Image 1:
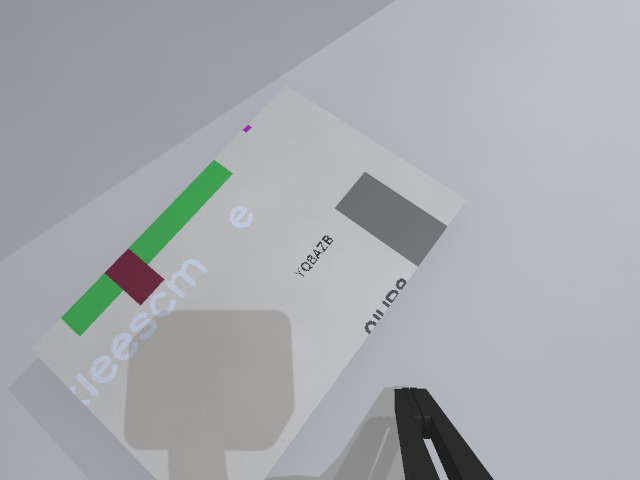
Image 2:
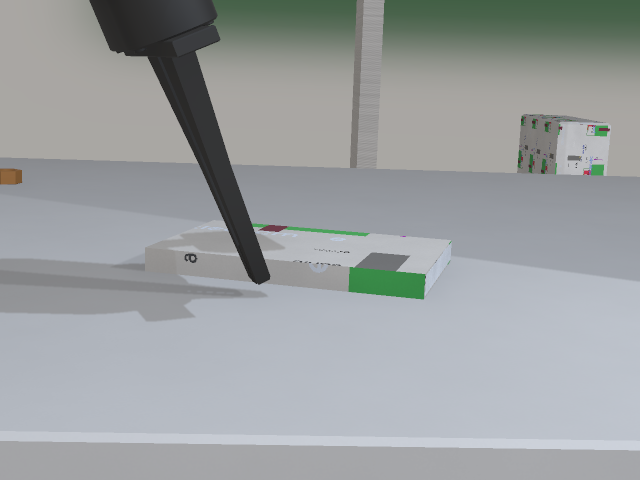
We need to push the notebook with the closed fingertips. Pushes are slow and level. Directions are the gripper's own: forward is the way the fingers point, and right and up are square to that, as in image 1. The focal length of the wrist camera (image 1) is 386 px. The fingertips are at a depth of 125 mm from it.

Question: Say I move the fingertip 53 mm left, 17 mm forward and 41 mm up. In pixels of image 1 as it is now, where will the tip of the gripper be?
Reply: [251, 268]

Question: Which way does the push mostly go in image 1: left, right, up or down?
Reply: left

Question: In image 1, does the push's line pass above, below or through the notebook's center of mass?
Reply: Through it

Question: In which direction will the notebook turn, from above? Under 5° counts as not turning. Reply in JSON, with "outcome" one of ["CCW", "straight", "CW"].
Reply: {"outcome": "straight"}
